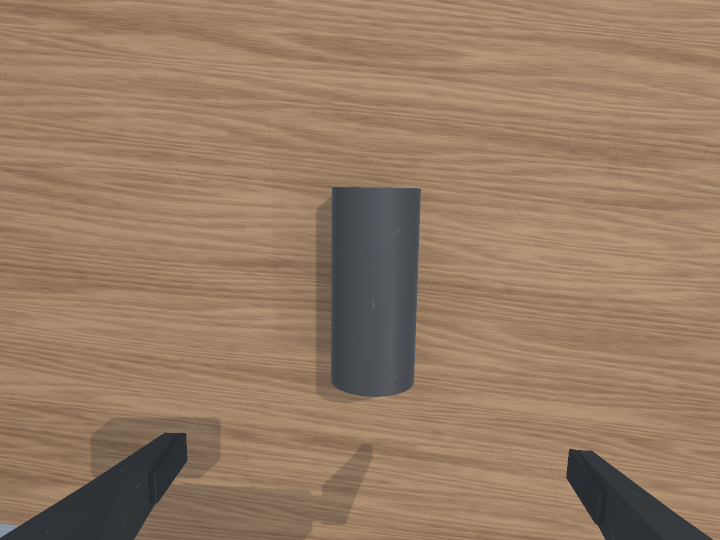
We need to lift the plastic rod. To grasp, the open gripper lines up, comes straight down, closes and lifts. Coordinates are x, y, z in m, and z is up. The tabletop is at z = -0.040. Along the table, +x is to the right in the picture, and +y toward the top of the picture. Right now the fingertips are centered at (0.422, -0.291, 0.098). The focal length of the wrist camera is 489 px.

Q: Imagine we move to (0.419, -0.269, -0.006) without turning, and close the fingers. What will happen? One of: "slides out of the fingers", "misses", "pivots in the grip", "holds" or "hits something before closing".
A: slides out of the fingers
